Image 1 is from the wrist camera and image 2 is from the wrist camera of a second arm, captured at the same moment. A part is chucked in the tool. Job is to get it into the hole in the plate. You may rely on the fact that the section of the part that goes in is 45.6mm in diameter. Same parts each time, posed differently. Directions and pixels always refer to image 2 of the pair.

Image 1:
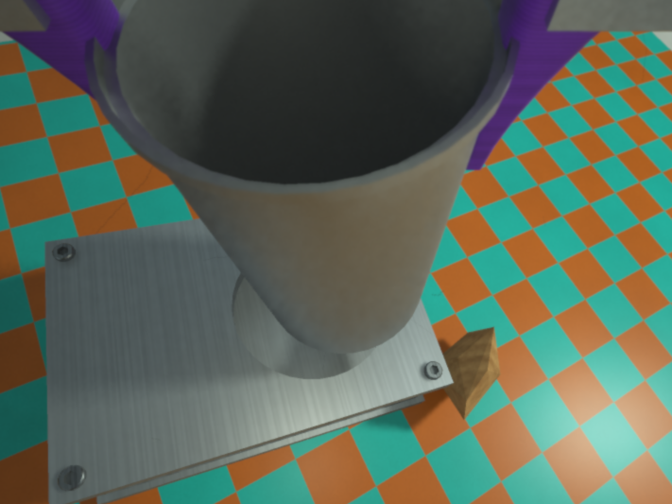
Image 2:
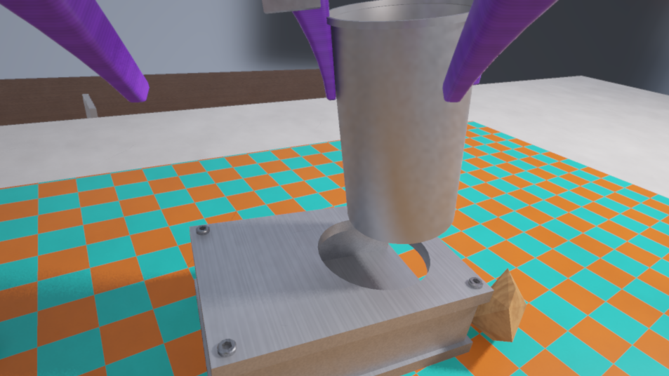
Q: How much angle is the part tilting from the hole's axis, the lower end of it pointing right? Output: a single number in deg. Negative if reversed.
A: 9

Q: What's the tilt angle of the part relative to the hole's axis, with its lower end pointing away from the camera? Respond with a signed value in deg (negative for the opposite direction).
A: 6
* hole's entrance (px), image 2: (373, 250)
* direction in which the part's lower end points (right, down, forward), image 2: [0.08, 0.84, 0.53]

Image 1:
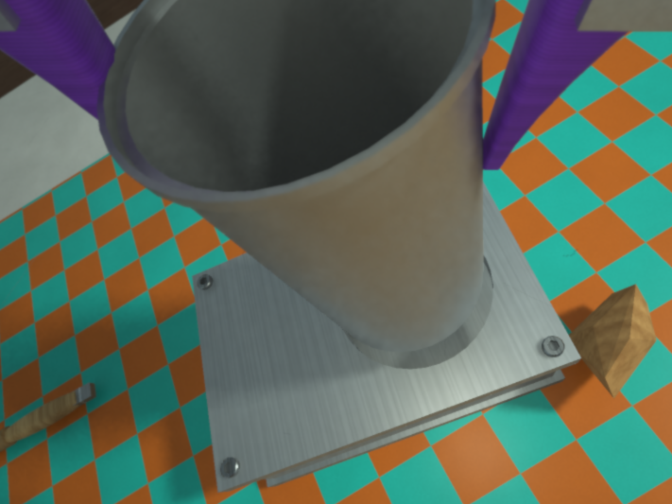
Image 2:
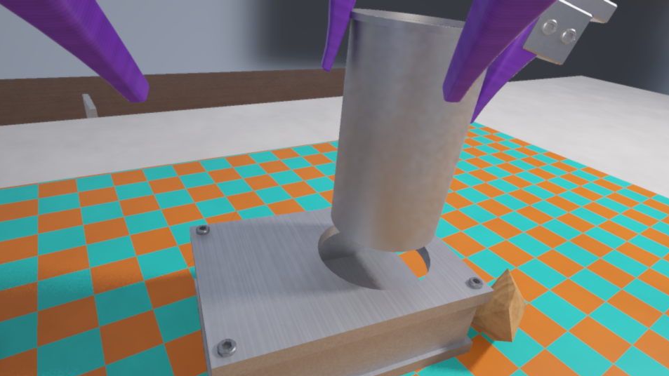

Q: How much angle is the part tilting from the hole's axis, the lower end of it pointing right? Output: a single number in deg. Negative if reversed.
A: 0

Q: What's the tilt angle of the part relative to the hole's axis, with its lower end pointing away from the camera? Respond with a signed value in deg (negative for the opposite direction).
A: 0
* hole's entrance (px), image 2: (373, 250)
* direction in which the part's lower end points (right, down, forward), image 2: [-0.11, 0.87, 0.47]

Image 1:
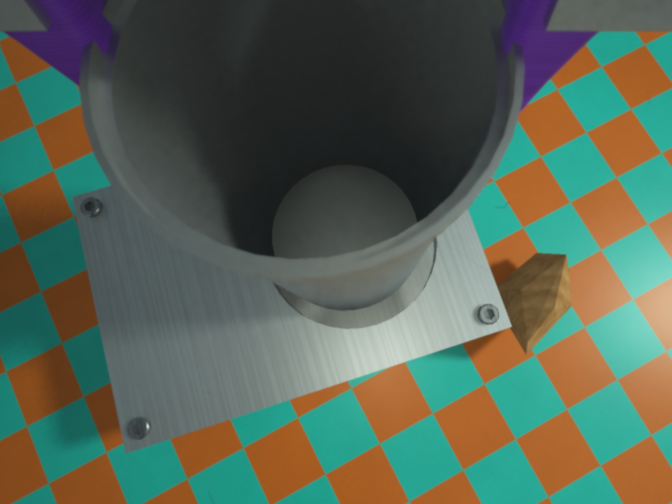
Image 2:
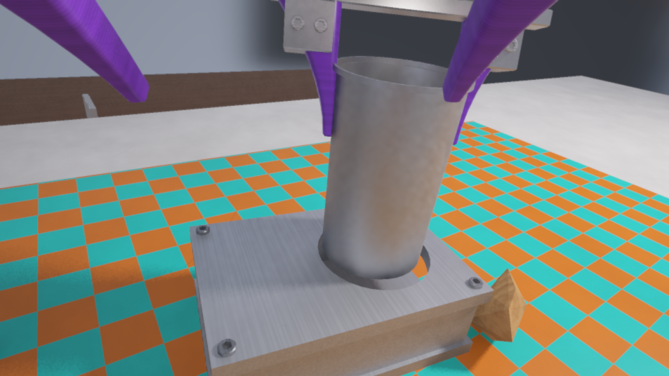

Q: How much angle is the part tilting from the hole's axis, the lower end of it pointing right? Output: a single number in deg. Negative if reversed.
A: 0

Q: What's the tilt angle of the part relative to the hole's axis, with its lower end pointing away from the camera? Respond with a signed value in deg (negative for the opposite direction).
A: 0
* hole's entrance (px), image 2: (373, 250)
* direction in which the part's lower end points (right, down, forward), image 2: [-0.11, 0.87, 0.47]
